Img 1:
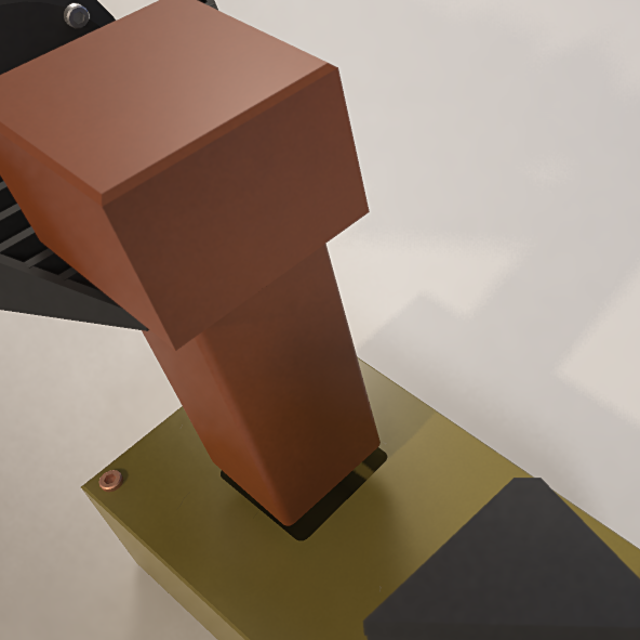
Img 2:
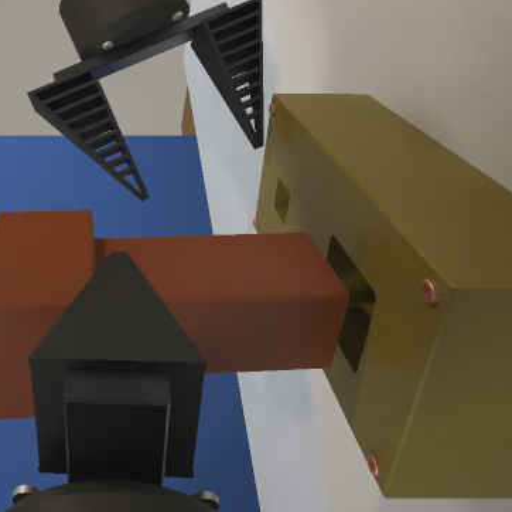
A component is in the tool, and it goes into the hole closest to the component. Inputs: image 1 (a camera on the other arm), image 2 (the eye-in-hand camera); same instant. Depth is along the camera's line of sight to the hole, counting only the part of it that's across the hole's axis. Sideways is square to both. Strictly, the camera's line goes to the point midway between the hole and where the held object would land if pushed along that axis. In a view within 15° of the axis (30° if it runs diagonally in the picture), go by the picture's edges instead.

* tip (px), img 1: (296, 450)
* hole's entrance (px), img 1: (304, 465)
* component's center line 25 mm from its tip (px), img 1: (270, 386)
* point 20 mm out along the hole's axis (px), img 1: (289, 419)
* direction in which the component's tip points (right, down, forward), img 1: [0.05, 0.67, 0.74]
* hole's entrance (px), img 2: (343, 300)
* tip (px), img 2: (316, 297)
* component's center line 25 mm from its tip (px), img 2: (239, 300)
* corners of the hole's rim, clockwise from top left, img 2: (331, 232), (377, 296), (355, 376), (316, 304)
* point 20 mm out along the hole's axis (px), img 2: (280, 300)
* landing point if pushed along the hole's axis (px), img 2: (343, 297)
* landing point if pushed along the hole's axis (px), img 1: (302, 468)
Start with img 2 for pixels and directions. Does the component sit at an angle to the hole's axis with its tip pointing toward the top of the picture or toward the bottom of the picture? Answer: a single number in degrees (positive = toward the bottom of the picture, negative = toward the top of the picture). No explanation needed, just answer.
-2
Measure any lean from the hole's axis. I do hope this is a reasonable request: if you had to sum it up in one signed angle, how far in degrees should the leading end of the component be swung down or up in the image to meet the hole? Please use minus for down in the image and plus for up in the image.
-2°
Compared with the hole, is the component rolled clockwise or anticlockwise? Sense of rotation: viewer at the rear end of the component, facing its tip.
clockwise
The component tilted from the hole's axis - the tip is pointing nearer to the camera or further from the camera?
further
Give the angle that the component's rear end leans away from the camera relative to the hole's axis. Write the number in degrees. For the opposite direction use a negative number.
-3
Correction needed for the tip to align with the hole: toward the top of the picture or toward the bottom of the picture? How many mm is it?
down, 1.0 mm
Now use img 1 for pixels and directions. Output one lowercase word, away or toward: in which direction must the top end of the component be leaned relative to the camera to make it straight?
toward
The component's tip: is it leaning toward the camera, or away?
toward
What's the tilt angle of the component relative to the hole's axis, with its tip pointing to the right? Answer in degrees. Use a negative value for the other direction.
2
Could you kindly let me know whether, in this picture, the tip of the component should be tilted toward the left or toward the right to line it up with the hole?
The tip should be tilted toward the left.
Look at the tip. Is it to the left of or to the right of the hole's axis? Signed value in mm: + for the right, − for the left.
-0.8
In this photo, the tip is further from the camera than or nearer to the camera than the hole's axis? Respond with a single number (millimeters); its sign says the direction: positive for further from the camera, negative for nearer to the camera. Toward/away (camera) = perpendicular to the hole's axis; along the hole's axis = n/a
-0.8
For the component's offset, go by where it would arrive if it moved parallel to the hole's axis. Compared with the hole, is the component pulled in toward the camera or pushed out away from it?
Pulled in
